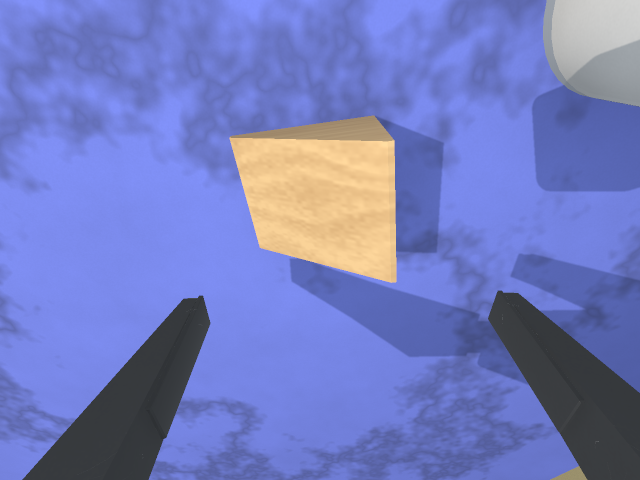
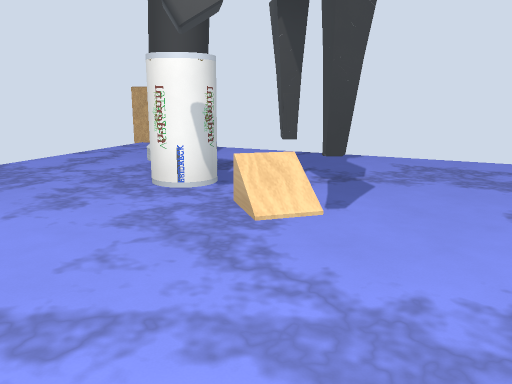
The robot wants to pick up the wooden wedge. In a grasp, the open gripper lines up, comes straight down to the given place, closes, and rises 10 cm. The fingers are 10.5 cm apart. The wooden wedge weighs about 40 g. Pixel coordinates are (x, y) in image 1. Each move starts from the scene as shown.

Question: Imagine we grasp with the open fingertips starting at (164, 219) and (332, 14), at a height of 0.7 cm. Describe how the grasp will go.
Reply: It slips out of the fingers as they lift.

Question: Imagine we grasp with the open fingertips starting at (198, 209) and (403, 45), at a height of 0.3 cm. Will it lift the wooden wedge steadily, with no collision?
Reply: No
